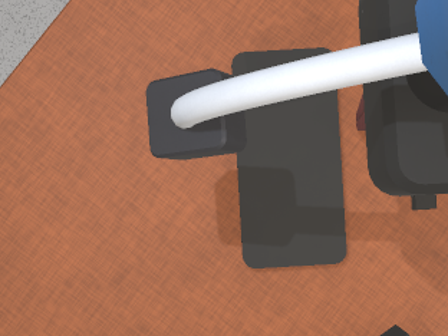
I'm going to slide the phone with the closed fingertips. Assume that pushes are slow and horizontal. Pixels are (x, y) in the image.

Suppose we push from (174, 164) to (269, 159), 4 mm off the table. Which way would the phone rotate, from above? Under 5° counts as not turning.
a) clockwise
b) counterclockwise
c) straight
c
